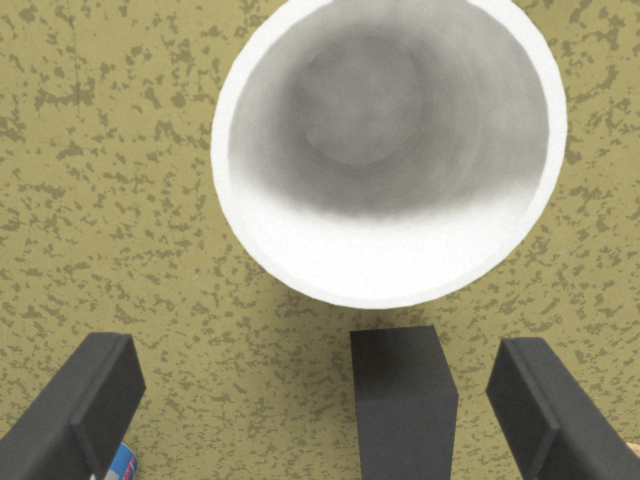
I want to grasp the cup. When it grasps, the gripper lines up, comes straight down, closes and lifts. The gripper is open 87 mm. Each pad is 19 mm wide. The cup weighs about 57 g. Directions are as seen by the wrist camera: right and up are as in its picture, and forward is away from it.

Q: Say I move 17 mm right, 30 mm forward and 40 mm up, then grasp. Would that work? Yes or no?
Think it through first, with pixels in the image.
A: Open fingertips: (234, 207) and (505, 211)
Their height above the table: 46 mm
Way in: clear.
The fingers overlap it by 32 mm from their tips.
Width at the pads: 67 mm
Once gripped, the pads press on it about 30° from head-on.
Weight: about 57 g
Center of mass: (367, 125), 26 mm horizontally from the middle of where it's gripped
The pads can hold that.
Answer: Yes
